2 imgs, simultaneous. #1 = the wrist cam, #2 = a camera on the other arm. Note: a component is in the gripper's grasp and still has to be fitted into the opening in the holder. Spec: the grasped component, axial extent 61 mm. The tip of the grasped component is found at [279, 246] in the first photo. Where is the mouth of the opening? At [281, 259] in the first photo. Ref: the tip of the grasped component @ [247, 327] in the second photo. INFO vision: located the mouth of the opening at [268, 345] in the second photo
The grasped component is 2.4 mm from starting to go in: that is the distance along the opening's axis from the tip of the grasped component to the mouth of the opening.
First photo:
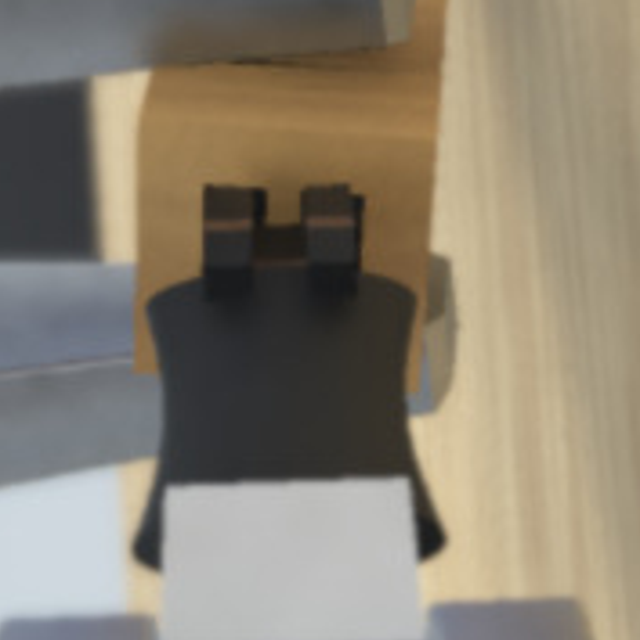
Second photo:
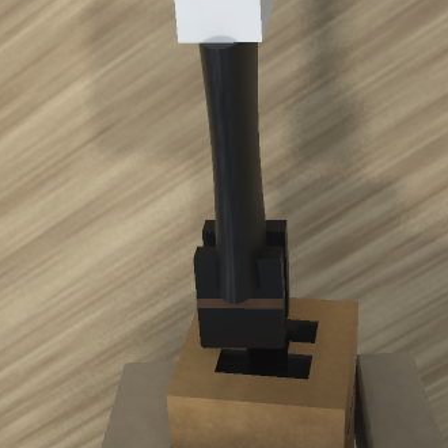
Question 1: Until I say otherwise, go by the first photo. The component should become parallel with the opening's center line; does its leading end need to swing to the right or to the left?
Right

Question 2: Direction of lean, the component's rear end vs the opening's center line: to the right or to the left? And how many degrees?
5.3° right

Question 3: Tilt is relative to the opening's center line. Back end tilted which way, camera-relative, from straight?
Toward the camera.

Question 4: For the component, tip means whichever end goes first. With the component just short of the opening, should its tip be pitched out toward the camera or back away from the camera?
Out toward the camera

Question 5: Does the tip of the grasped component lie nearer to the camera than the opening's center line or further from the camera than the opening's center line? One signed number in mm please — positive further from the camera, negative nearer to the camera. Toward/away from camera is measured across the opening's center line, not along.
-2
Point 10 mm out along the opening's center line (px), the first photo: [267, 342]
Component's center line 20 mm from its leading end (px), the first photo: [285, 414]
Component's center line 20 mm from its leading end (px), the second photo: [236, 152]
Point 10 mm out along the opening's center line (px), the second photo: [266, 269]
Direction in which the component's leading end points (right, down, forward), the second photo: [0.03, 0.89, 0.45]
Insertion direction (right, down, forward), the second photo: [0.01, 0.84, 0.54]
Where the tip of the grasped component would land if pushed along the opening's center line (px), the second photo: [247, 344]
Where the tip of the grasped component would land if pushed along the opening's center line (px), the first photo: [282, 228]
